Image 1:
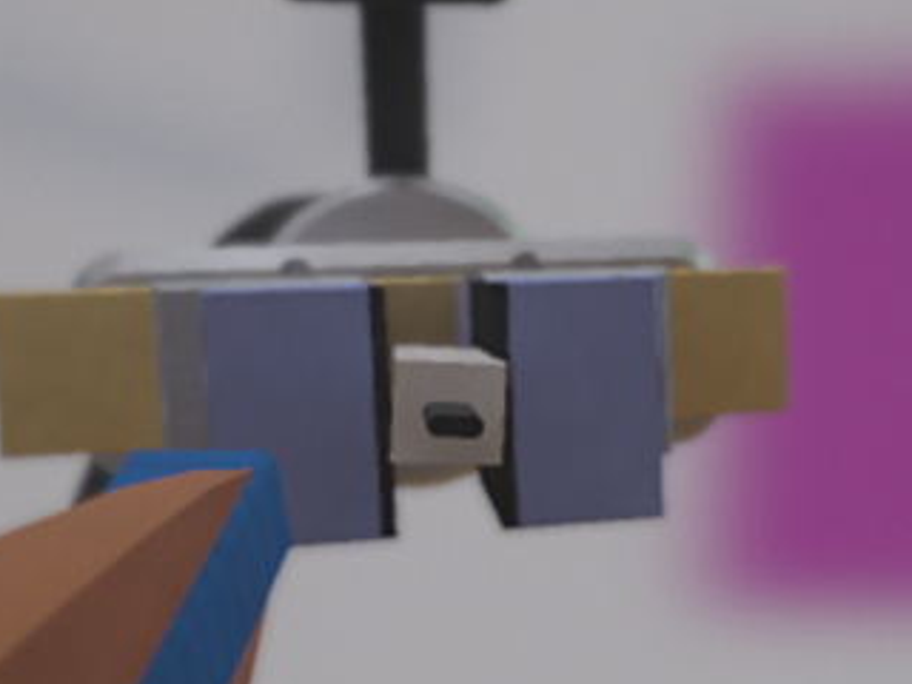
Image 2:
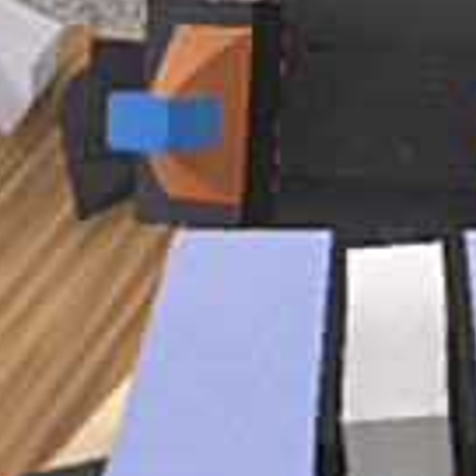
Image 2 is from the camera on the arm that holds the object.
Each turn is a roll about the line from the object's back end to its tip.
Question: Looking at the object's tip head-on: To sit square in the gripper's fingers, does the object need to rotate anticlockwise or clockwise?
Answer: anticlockwise

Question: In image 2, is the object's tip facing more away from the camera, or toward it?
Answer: away

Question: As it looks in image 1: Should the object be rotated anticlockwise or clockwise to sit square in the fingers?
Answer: anticlockwise

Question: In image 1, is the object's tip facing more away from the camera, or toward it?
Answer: toward

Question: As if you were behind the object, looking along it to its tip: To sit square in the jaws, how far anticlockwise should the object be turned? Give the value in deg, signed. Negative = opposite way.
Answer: -5
